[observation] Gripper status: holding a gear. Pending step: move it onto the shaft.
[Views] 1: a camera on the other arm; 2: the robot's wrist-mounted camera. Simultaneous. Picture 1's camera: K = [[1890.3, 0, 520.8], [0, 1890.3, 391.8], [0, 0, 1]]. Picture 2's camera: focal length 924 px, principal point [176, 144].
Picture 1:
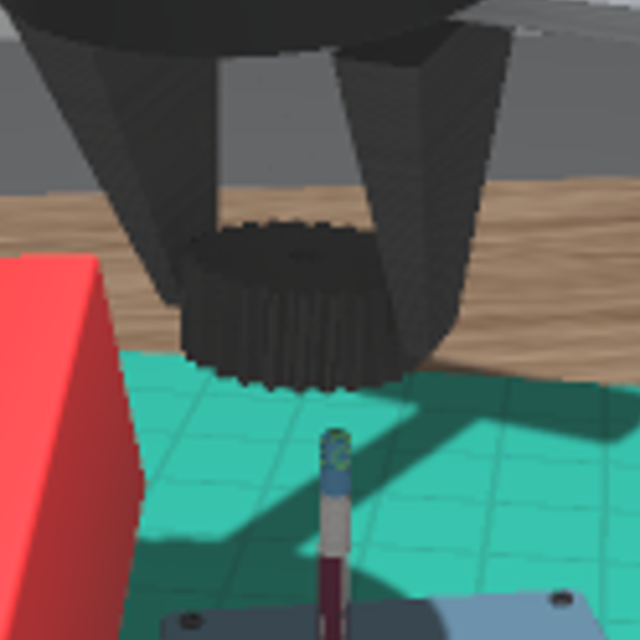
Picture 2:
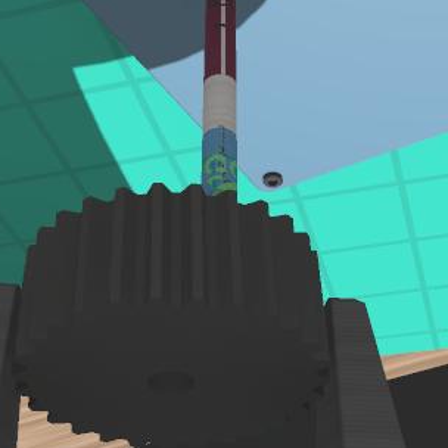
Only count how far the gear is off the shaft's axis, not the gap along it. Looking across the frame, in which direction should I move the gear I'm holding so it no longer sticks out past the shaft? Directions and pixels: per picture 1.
To the right.
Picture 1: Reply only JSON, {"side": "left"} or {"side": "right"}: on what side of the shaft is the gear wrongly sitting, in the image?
{"side": "left"}
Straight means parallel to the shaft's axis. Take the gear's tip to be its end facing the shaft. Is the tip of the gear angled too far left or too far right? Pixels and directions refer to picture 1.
Too far left
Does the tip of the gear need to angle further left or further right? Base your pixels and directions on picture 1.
Further right
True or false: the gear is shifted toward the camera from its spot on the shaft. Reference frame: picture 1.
False
